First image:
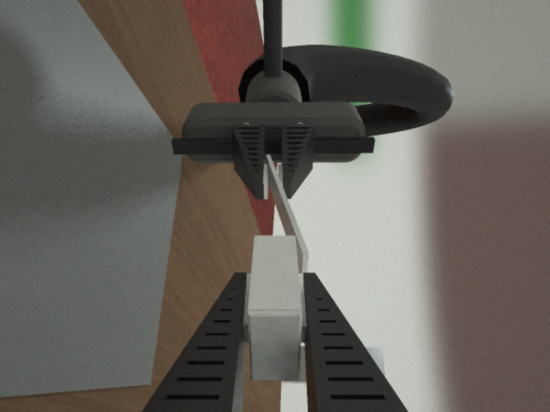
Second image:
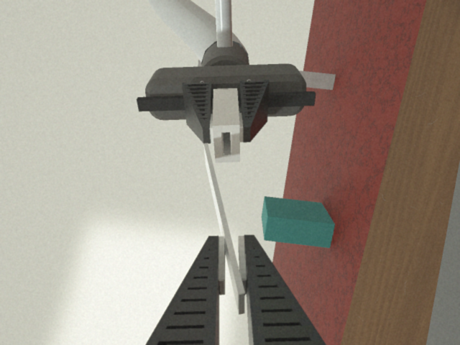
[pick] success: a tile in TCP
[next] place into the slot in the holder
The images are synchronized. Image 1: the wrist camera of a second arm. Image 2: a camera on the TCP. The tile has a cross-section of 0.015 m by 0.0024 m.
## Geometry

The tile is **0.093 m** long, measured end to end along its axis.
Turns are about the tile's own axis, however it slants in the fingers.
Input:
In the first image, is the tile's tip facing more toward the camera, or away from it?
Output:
Toward
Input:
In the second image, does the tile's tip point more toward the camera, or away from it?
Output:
Away
